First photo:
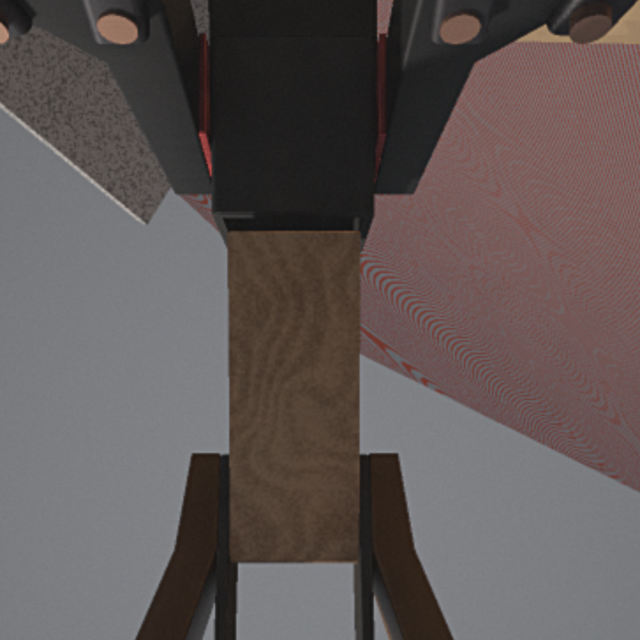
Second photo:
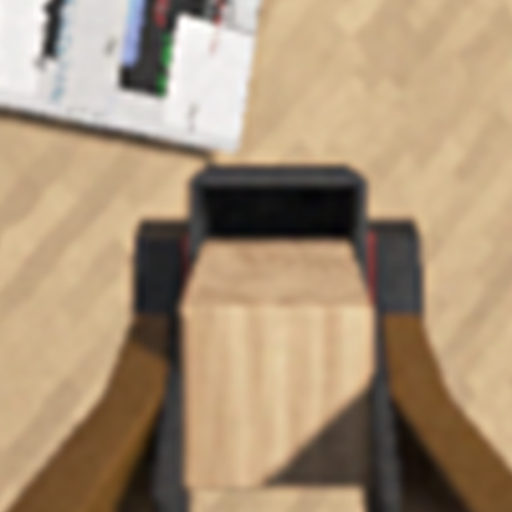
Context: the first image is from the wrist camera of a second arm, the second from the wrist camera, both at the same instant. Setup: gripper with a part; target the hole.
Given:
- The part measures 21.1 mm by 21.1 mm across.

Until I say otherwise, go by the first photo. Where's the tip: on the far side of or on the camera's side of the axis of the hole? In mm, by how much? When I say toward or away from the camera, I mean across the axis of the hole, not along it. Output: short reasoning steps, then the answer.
Tip at (294, 251), hole at (294, 237)
Gap along the axis ≈ 4.2 mm
Pushed straight in, it lands at (294, 225)
Its miss has a component of 11.4 px towards the camera
Scale that way ≈ 1.61 px/mm
Offset = 11.4 / 1.61 = 7.1 mm
Answer: Camera's side, 7.1 mm

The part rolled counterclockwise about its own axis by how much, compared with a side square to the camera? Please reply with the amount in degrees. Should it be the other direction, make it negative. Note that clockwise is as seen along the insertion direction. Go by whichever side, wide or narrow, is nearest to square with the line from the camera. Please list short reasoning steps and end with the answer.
Across its tip, its midline runs from (236, 251) to (353, 251)
Square to the camera, that would run from (236, 250) to (353, 251)
So it's rolled about 1° counterclockwise
Answer: 1

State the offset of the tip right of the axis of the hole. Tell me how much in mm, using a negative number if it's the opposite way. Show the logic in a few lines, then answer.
Tip at (294, 251), hole at (294, 237)
Gap along the axis ≈ 4.2 mm
Pushed straight in, it lands at (294, 225)
Its miss has a component of 0.6 px right
Scale that way ≈ 5.6 px/mm
Offset = 0.6 / 5.6 = 0.1 mm
Answer: 0.1

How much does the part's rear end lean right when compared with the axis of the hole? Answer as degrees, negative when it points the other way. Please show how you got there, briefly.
Tip at (294, 251)
50 mm back along its center line: (295, 536)
If it were straight, that would be at (295, 534)
The difference has a component of 0.1 px right
At about 5.5 px/mm, that's 0.1 / 5.5 = 0.0 mm
Its rear end leans asin(0.0 / 50) = 0° that way
Answer: 0

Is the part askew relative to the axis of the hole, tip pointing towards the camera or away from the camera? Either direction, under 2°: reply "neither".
Away

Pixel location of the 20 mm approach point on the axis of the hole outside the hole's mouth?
(294, 348)

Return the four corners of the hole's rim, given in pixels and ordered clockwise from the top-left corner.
(222, 217), (364, 217), (353, 253), (236, 253)

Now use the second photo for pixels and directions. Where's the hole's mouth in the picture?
(277, 263)

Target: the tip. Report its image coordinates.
(276, 313)

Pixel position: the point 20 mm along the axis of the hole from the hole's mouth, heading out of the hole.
(278, 277)

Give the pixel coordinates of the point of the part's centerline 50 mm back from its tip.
(276, 393)

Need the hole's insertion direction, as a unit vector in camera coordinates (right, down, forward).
[0.00, -0.19, 0.98]

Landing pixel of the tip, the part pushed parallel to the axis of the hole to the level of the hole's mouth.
(276, 310)
